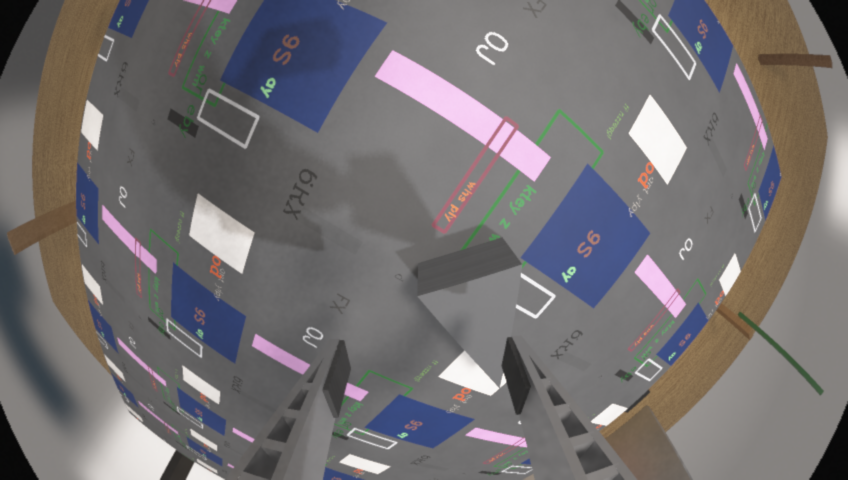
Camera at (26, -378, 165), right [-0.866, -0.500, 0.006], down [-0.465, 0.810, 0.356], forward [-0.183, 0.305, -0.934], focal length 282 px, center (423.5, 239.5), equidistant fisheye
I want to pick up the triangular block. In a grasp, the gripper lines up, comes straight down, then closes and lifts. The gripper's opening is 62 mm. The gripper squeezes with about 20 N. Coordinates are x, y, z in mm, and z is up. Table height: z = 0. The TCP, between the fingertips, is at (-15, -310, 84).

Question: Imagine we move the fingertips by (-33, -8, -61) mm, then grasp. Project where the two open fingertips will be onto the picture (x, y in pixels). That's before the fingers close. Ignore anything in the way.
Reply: (426, 295) and (527, 291)

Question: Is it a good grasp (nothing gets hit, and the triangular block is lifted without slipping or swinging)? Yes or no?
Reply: No
